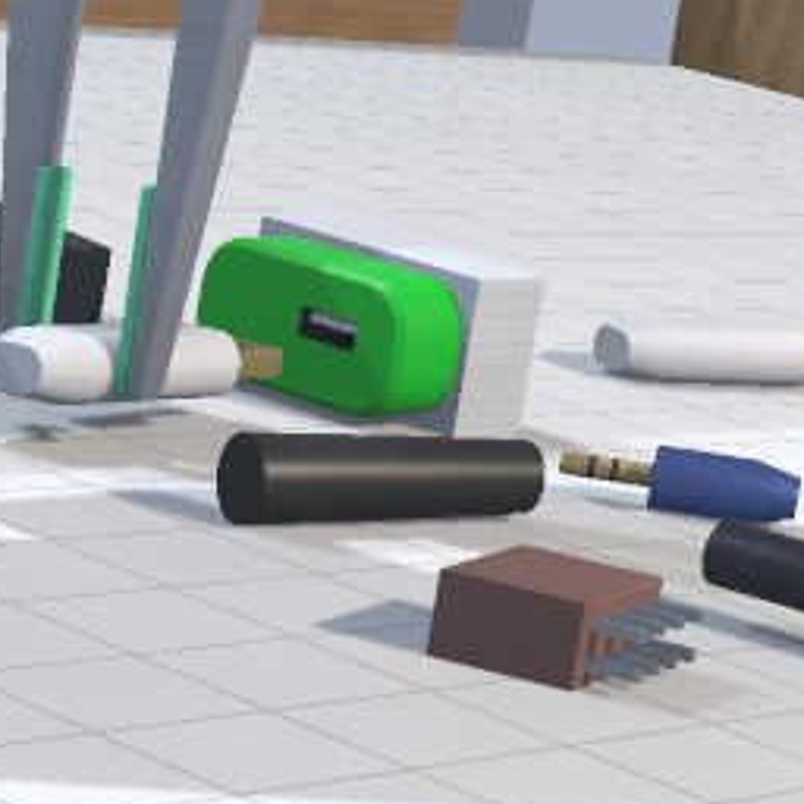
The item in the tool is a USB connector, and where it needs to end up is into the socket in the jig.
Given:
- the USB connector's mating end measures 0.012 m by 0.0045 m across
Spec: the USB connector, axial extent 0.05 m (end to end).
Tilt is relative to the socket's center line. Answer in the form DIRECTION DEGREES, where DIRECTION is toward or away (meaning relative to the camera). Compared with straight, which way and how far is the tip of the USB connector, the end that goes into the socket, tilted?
away 5
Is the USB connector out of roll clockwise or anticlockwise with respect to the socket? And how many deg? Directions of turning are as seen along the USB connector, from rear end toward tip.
Anticlockwise, 3°
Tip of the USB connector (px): [252, 356]
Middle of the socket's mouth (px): [327, 329]
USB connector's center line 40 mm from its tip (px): [59, 365]
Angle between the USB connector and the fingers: 90°
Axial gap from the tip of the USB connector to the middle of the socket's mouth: 16 mm
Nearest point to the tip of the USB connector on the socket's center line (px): [250, 332]
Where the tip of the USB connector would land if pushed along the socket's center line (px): [329, 353]
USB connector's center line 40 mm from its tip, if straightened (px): [40, 366]
